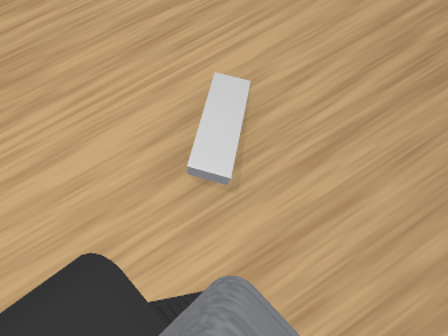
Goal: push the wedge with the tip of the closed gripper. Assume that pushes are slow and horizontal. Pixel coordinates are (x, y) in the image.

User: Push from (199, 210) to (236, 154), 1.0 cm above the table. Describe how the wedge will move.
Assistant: It slides, and turns counterclockwise by about 20° (seen from above).
